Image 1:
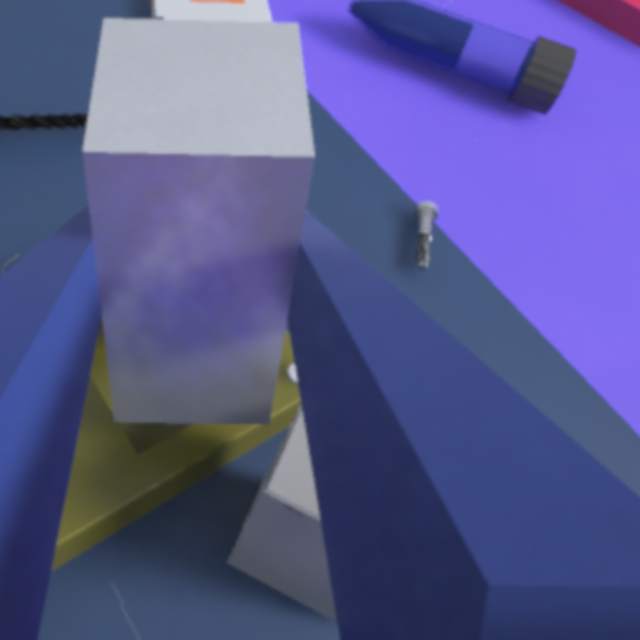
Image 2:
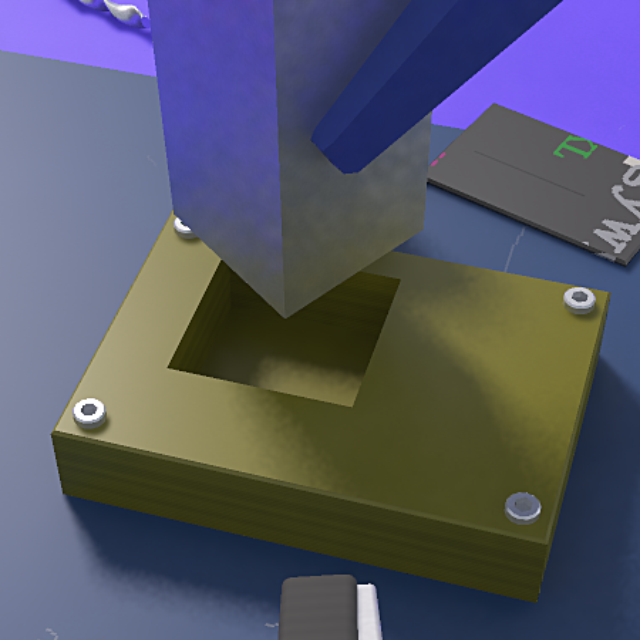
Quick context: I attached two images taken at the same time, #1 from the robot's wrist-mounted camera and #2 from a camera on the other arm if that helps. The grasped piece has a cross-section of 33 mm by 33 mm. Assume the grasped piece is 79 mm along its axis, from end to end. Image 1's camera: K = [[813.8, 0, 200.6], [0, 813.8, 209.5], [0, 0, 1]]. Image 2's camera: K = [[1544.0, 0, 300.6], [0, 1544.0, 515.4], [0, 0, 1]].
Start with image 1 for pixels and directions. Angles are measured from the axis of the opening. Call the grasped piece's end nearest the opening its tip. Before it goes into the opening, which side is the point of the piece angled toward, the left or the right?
It's angled toward the right.

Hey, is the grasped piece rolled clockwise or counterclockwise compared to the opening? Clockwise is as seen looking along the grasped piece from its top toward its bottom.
clockwise

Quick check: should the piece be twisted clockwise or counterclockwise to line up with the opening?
counterclockwise

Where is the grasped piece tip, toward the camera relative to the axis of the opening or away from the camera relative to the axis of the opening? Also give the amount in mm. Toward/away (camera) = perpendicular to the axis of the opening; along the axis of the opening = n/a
6.8 mm toward

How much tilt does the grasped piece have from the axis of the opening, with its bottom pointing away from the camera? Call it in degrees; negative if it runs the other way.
-4

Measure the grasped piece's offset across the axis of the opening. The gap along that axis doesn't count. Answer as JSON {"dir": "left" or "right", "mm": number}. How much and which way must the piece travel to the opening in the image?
{"dir": "left", "mm": 6.8}

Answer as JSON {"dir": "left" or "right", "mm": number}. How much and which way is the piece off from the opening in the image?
{"dir": "right", "mm": 6.8}
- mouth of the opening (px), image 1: [163, 359]
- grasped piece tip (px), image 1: [193, 357]
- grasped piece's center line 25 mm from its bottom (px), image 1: [194, 290]
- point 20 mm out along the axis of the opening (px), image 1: [170, 318]
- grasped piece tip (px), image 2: [297, 221]
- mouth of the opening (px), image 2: [287, 322]
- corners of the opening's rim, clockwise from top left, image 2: [227, 245], [401, 279], [352, 407], [166, 368]
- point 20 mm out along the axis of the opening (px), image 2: [285, 241]
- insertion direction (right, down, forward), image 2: [0.01, 0.63, 0.77]
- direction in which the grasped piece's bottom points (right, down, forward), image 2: [0.02, 0.53, 0.85]
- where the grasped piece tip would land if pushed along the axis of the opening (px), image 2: [298, 289]
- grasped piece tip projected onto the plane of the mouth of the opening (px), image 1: [186, 389]

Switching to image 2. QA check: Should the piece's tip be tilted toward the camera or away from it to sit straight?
The tip should be tilted 7° toward the camera.

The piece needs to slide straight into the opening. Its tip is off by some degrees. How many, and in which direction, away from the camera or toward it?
7 degrees, away from the camera.

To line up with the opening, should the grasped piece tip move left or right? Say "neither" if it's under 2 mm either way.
left

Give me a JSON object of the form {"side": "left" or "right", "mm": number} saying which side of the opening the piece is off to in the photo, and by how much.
{"side": "right", "mm": 2.4}
